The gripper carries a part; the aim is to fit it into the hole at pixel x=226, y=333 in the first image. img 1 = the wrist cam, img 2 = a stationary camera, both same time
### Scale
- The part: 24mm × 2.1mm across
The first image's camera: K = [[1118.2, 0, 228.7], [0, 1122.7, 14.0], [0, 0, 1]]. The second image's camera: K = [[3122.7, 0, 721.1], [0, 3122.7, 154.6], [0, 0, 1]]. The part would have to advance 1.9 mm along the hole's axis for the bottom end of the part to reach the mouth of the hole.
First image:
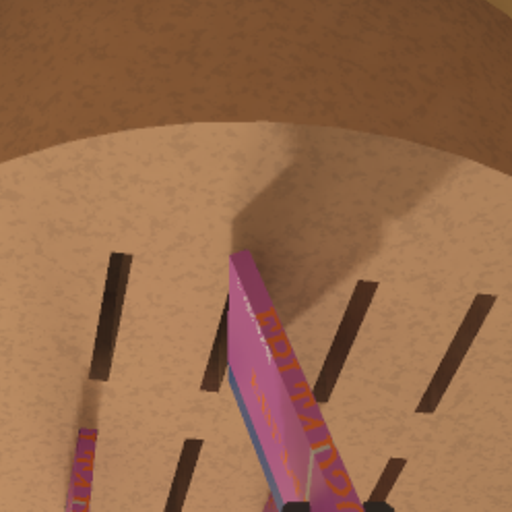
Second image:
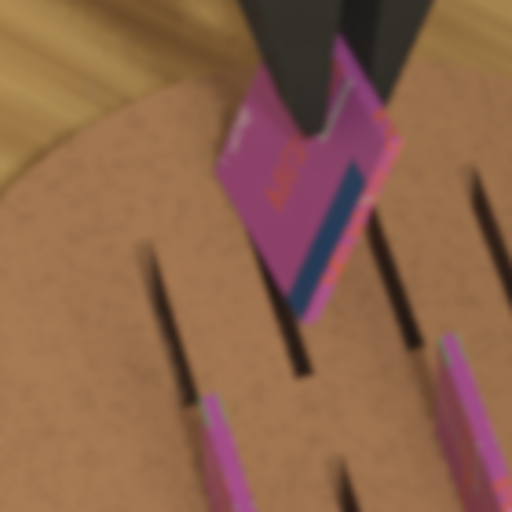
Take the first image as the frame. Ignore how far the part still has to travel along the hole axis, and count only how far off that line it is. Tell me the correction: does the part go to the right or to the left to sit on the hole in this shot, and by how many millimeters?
To the left, 1.1 millimeters

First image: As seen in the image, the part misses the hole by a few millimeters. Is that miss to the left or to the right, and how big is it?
To the right, 1.1 mm

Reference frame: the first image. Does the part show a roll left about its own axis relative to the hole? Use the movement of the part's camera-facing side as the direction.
yes

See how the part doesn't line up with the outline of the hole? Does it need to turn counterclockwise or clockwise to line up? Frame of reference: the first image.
clockwise

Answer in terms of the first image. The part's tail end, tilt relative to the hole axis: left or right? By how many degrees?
right, 20°

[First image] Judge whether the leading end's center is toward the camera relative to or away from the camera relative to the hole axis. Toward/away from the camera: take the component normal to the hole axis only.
toward

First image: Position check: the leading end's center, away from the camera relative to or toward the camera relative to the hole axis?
toward

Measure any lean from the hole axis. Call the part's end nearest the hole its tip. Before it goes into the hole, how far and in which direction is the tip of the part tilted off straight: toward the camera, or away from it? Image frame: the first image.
2° toward the camera

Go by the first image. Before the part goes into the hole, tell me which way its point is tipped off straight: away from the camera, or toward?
Toward
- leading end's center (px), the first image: [237, 317]
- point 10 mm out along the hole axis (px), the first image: [226, 414]
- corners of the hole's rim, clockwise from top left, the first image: [235, 265], [258, 268], [218, 392], [199, 390]
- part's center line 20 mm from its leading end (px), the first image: [307, 488]
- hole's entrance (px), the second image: [277, 294]
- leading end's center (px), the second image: [264, 246]
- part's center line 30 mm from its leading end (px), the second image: [342, 74]
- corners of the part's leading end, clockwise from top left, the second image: [214, 172], [229, 169], [316, 322], [300, 325]
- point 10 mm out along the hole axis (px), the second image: [275, 245]
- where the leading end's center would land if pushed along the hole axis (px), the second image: [265, 255]
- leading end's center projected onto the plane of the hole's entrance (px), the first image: [236, 302]
